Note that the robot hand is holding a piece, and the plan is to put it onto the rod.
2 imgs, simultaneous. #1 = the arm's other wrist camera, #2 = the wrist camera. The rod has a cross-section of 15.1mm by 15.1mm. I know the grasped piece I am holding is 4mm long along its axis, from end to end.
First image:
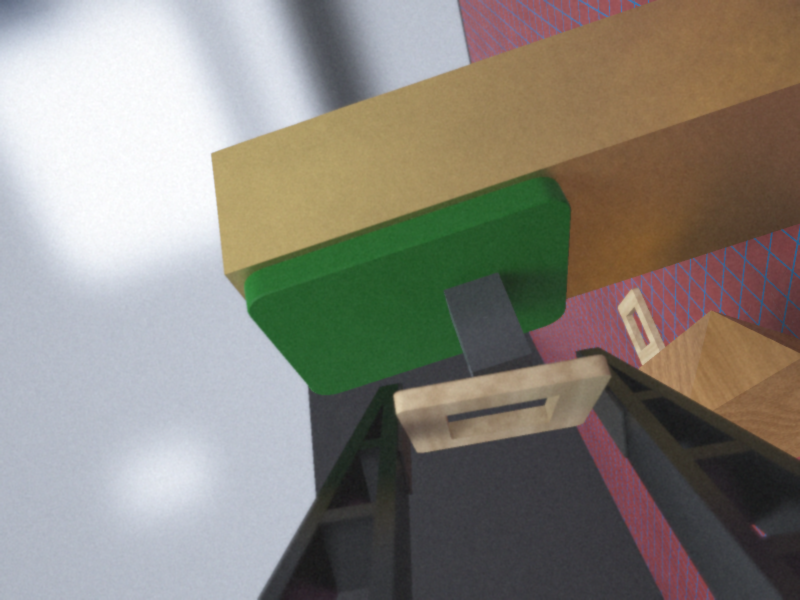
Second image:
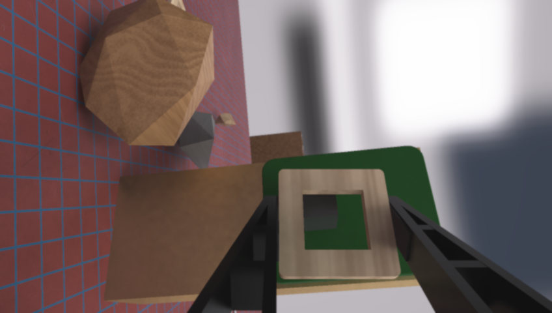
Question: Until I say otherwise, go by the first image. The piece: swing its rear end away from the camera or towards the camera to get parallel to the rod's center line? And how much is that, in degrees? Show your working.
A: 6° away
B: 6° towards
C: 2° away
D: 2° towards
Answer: If it were straight, the piece would be seen about 69° from end-on
It's seen about 75° from end-on
Its rear end leans 75 - 69 = 6° away from the camera, so its leading end points towards the camera
Answer: B

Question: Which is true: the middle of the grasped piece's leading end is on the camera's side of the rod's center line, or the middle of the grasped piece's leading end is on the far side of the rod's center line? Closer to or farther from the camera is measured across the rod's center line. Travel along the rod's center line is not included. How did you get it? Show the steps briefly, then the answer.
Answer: The first image: leading end at (497, 401), rod at (503, 375)
The second image: leading end at (333, 222), rod at (318, 198)
Let g be the gap along the axis, d the offset away from the first image's camera, and s the offset to the right in the first image
s ≈ -3.6 mm
In the first image it looks 4.9 mm out along the axis: 0.92 g + 0.39 d = 4.9
In the second image it looks -9.2 mm out along the axis: 0.3 g + 0.95 d - 0.13 s = -9.2
Solving: g = 11.1 mm, d = -13.7 mm
Answer: camera's side

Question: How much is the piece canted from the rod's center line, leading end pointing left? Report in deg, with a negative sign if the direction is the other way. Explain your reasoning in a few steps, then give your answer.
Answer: Leading end at (497, 401)
10 mm back along its center line: (506, 445)
If it were straight, that would be at (512, 442)
The difference has a component of 6.1 px left
At about 4.62 px/mm, that's 6.1 / 4.62 = 1.3 mm
Its rear end leans asin(1.3 / 10) = 7° that way, so its leading end points right
Answer: -7

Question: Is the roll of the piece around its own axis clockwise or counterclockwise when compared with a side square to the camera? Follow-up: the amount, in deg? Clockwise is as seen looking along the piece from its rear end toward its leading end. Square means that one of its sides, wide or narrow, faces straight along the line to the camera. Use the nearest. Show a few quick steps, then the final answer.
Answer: Across its leading end, its midline runs from (405, 417) to (590, 384)
Square to the camera, that would run from (406, 418) to (591, 382)
So it's rolled about 4° clockwise
Answer: 4° clockwise

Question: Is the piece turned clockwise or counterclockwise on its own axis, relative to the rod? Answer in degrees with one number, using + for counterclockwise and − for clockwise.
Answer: -3

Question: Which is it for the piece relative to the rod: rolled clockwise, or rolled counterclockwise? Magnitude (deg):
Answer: 3° clockwise
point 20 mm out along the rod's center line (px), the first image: (532, 449)
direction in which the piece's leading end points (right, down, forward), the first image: [-0.14, -0.89, 0.43]
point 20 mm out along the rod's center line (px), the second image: (317, 182)
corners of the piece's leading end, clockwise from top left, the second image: (278, 174), (380, 174), (398, 279), (279, 279)
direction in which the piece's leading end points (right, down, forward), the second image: [0.00, 0.52, 0.86]
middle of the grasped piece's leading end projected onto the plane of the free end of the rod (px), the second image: (333, 229)
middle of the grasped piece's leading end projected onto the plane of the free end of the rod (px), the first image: (481, 358)
